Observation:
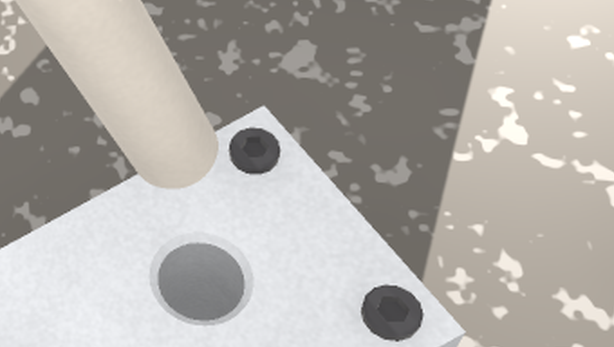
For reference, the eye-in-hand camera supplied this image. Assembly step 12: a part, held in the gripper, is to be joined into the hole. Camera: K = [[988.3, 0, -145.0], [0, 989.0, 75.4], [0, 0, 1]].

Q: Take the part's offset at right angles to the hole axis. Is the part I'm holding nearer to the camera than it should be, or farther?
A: It's farther than it should be.

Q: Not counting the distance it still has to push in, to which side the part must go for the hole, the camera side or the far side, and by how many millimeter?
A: To the camera side, 2.2 mm.

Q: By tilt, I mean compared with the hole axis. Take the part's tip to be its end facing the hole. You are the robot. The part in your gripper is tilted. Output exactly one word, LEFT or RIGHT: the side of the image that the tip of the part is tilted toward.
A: RIGHT

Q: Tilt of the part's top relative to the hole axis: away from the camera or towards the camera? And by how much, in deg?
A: away, 1.1°
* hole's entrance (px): (200, 277)
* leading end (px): (177, 154)
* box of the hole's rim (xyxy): [157, 239, 244, 317]
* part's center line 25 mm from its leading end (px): (93, 23)
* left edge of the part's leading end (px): (139, 159)
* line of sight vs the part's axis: 33.0°
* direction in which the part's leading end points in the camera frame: [0.52, 0.53, 0.67]
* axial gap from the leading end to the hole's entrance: 29.1 mm
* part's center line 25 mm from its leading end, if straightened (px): (170, 17)
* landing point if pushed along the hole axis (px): (183, 261)
